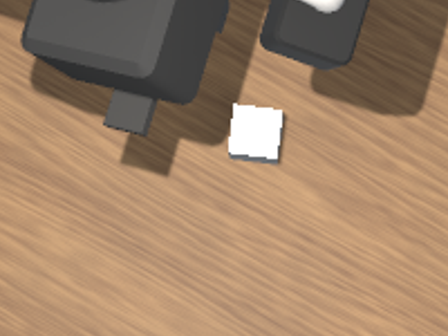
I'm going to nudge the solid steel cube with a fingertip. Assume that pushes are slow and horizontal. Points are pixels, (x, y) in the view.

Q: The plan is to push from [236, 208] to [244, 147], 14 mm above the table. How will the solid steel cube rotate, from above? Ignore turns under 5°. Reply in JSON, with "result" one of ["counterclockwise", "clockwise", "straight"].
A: {"result": "clockwise"}
